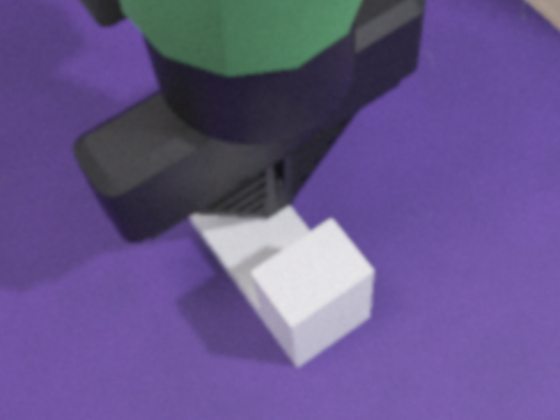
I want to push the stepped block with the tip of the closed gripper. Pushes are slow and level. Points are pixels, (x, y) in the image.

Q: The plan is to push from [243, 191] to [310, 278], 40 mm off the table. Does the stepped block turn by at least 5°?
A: No
